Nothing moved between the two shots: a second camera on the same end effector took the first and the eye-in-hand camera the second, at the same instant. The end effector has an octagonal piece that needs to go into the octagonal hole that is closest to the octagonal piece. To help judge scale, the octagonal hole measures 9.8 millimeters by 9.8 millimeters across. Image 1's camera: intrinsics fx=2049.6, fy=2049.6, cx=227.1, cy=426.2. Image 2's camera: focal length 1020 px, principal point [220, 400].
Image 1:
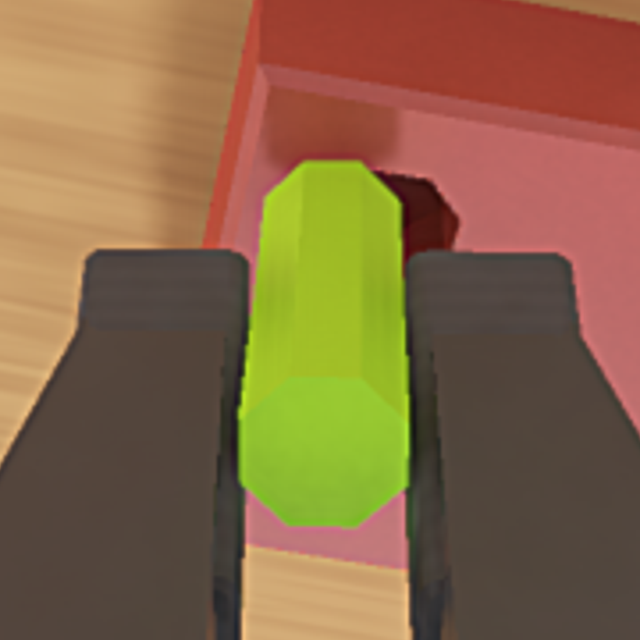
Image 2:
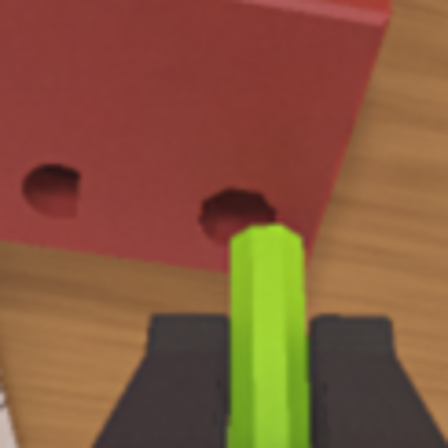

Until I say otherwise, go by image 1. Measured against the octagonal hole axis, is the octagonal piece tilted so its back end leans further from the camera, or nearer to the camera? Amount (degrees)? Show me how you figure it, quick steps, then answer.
If it were straight, the octagonal piece would be seen about 33° from end-on
It's seen about 22° from end-on
Its back end leans 33 - 22 = 11° nearer to the camera, so its tip points further from the camera
Answer: 11 deg nearer

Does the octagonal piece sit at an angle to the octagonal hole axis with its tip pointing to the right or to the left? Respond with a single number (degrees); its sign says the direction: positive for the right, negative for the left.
+1

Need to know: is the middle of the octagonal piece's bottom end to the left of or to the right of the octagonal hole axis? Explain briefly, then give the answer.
Tip at [331, 224], octagonal hole at [385, 234]
Gap along the axis ≈ 2.6 mm
Pushed straight in, it lands at [331, 204]
Its miss has a component of 53.5 px to the left
Scale that way ≈ 14.49 px/mm
Offset = 53.5 / 14.49 = 3.7 mm
Answer: Left

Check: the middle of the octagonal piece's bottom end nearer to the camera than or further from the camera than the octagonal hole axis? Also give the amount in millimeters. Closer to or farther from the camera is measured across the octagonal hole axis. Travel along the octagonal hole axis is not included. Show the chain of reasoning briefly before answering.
Image 1: tip at [331, 224], octagonal hole at [385, 234]
Image 2: tip at [266, 247], octagonal hole at [236, 219]
Let g be the gap along the axis, d the offset away from image 1's camera, and s the offset to the right in image 1
s ≈ -3.7 mm
In image 1 it looks -0.9 mm out along the axis: 0.55 g + 0.84 d + 0.02 s = -0.9
In image 2 it looks 3.5 mm out along the axis: 0.66 g - 0.74 d + 0.06 s = 3.5
Solving: g = 2.6 mm, d = -2.7 mm
Answer: 2.7 mm nearer
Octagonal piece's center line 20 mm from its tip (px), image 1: [327, 349]
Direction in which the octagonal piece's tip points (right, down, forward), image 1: [0.06, -0.46, 0.89]
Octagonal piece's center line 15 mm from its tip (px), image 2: [268, 346]
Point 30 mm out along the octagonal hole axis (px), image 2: [231, 399]
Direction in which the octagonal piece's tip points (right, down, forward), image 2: [0.00, -0.89, 0.45]
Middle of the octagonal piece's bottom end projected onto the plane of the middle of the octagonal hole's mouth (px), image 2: [266, 233]

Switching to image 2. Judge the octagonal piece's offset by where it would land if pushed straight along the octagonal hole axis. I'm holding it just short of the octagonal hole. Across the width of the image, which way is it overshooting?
To the right.

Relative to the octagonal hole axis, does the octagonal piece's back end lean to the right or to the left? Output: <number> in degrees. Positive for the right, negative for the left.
+1
